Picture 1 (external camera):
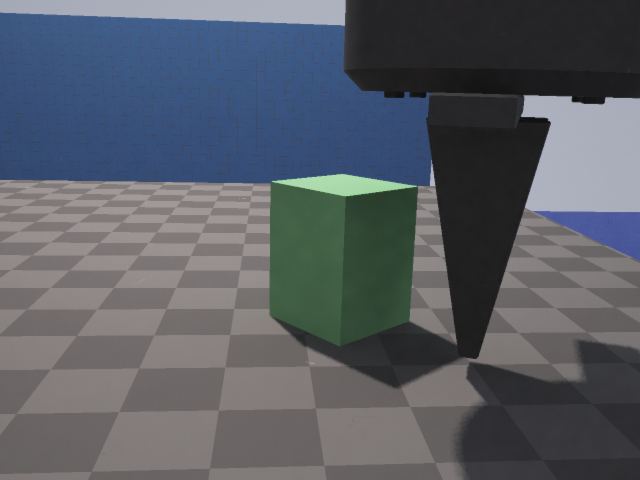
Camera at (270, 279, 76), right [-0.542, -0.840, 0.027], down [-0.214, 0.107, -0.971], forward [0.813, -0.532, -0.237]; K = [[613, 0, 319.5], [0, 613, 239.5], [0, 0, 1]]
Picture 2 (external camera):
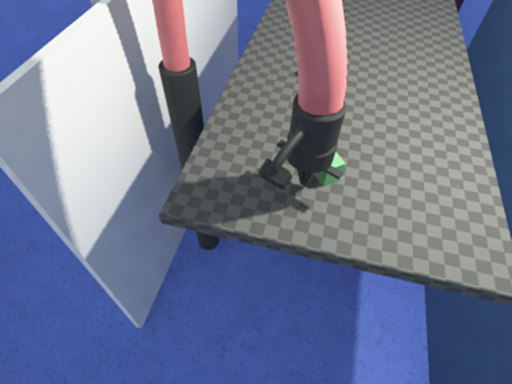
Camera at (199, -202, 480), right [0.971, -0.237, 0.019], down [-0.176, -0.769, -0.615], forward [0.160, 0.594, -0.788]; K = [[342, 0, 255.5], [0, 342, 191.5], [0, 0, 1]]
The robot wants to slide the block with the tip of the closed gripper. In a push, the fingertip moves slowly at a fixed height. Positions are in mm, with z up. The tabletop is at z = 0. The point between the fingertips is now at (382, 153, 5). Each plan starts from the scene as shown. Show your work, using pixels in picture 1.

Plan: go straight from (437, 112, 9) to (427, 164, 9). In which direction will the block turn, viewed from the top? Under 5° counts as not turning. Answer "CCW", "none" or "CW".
Center of mass: (341, 252)
Path: (442, 269) to (349, 297)
Looking along the push, its line passes 5 mm left of the center of mass.
Pushing on the left turns it clockwise.
Answer: CW

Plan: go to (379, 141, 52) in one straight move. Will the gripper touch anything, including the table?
Path of the gripper's tip: (469, 350) to (525, 187)
Height above the table: 5 mm to 52 mm
Nothing is in the way.
Answer: No

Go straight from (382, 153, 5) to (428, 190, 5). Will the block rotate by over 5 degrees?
Center of mass: (341, 252)
Path: (469, 350) to (278, 322)
Looking along the push, its line passes 23 mm left of the center of mass.
Pushing on the left turns it clockwise.
Answer: Yes.

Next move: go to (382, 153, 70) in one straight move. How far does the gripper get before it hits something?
Path of the gripper's tip: (469, 350) to (490, 120)
Height above the table: 5 mm to 70 mm
Nothing is in the way.
Answer: All the way

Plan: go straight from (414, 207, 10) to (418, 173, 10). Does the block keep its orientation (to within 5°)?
Center of mass: (341, 252)
Path: (249, 330) to (342, 307)
Looking along the push, its line passes 14 mm right of the center of mass.
Pushing on the right turns it counterclockwise.
Answer: No
